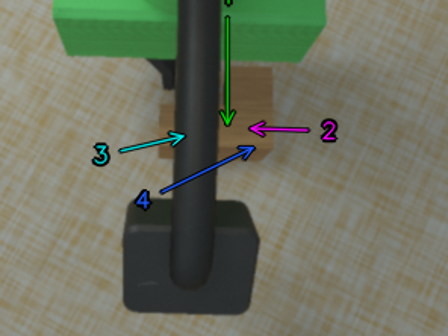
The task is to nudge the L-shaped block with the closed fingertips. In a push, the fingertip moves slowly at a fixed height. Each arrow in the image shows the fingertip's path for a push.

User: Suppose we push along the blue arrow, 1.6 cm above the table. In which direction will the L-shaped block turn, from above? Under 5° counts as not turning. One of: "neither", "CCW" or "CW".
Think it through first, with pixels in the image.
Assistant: The push goes from (161, 191) to (252, 147).
In the image, it goes mostly right.
The center of mass is at (222, 123).
The push's line passes below the center of mass.
Pushing right, below the center of mass, turns it counterclockwise.
Answer: CCW
